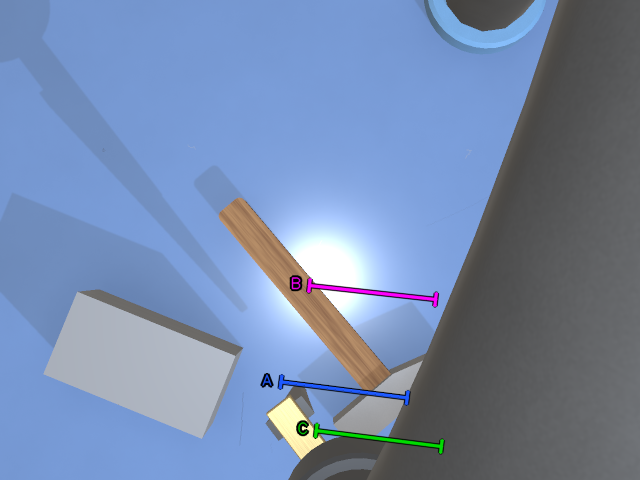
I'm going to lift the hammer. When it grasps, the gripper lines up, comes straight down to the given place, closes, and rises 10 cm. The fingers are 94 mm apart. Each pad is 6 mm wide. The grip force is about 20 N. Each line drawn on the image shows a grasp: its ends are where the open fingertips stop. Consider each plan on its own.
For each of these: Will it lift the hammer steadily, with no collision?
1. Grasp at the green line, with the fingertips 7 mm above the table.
No
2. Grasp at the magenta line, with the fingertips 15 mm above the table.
No
